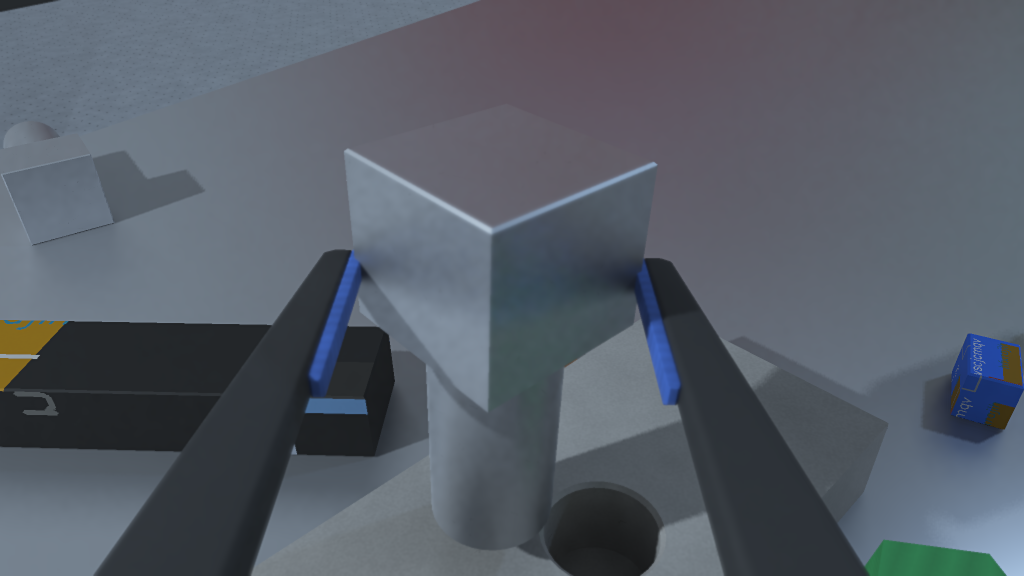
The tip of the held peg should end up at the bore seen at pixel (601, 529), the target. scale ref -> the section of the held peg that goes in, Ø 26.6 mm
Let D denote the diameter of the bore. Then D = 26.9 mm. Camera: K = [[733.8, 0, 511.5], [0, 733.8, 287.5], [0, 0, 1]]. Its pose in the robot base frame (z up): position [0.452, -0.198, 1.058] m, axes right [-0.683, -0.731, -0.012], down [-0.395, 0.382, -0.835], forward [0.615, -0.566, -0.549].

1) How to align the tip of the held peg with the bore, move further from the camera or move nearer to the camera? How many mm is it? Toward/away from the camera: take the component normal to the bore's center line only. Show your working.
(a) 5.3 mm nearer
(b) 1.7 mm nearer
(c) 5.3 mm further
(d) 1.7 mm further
Tip at (491, 499), bore at (601, 529)
Gap along the axis ≈ 10.8 mm
Pushed straight in, it lands at (493, 531)
Its miss has a component of 6.1 px nearer to the camera
Scale that way ≈ 3.58 px/mm
Offset = 6.1 / 3.58 = 1.7 mm
Answer: d
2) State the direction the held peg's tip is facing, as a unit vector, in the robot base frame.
[0.03, 0.03, -1.00]
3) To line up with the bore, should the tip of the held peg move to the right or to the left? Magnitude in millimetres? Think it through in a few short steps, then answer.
Tip at (491, 499), bore at (601, 529)
Gap along the axis ≈ 10.8 mm
Pushed straight in, it lands at (493, 531)
Its miss has a component of 108.9 px to the left
Scale that way ≈ 4.35 px/mm
Offset = 108.9 / 4.35 = 25.0 mm
Answer: 25.0 mm right
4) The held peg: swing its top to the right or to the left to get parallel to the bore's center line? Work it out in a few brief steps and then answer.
Tip at (491, 499)
50 mm back along its center line: (496, 316)
If it were straight, that would be at (484, 316)
The difference has a component of 11.8 px to the right
At about 5.4 px/mm, that's 11.8 / 5.4 = 2.2 mm
Its top leans asin(2.2 / 50) = 3° that way, so its tip points to the left
Answer: Left
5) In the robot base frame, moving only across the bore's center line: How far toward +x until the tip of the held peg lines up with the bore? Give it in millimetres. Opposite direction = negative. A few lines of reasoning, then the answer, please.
Move to the right ≈ 25.0 mm, along [-0.72, -0.69, 0.00]
Move further from the camera ≈ 1.7 mm, along [0.69, -0.72, 0.00]
x: 25.0 × -0.72 + 1.7 × 0.69 = -16.8 mm
Answer: -16.8
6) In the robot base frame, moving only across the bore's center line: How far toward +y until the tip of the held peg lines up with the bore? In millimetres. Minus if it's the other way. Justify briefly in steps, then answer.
Move to the right ≈ 25.0 mm, along [-0.72, -0.69, 0.00]
Move further from the camera ≈ 1.7 mm, along [0.69, -0.72, 0.00]
y: 25.0 × -0.69 + 1.7 × -0.72 = -18.5 mm
Answer: -18.5
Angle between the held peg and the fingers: 90°
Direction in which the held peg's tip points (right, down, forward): [-0.03, 0.84, 0.55]
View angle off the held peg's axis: 41°
